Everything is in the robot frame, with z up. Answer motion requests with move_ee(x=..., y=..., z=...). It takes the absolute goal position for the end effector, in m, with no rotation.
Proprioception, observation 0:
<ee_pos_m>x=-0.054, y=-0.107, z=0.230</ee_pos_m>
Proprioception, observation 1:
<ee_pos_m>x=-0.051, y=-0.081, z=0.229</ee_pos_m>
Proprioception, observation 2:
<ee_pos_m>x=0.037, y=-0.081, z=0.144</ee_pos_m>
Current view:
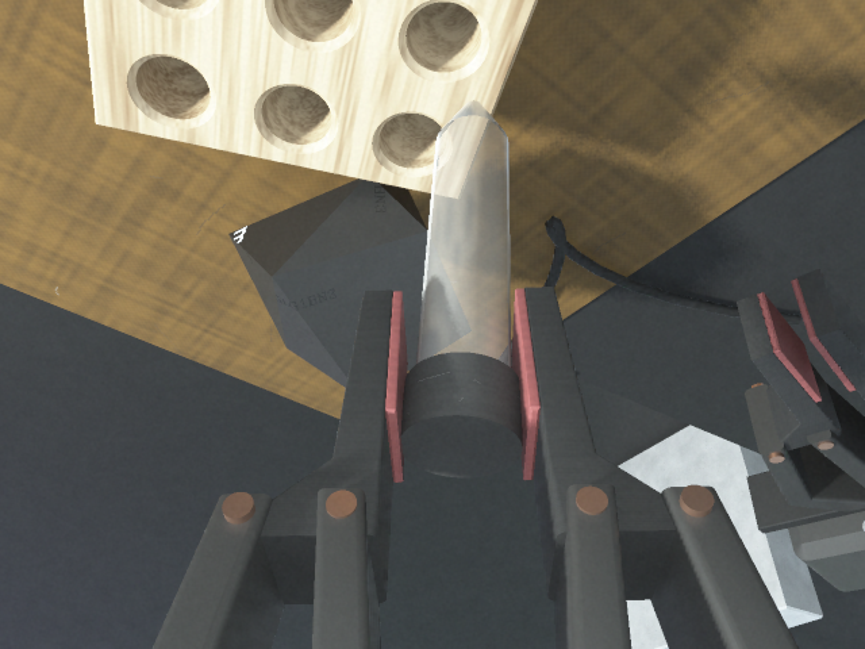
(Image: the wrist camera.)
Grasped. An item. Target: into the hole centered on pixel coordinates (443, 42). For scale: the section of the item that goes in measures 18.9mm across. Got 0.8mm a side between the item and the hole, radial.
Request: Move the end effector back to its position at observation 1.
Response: move_ee(x=-0.051, y=-0.081, z=0.229)
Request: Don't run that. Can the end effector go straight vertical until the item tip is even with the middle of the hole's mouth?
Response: move_ee(x=0.037, y=-0.081, z=0.133)
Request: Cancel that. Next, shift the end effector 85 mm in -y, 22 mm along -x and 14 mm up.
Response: move_ee(x=0.015, y=-0.166, z=0.158)
